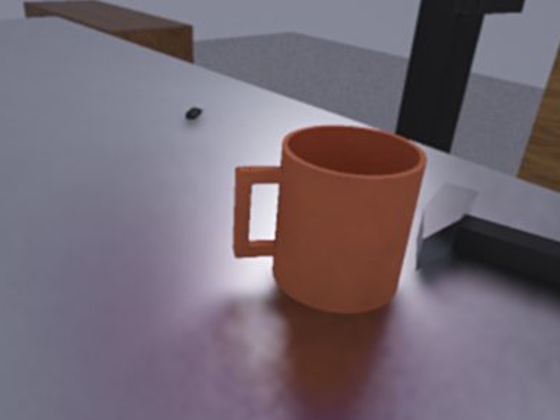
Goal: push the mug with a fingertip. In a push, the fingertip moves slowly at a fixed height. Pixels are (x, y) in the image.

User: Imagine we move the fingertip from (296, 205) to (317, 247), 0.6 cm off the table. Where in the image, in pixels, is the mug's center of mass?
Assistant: (332, 224)

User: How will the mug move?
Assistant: It slides along with almost no turn.
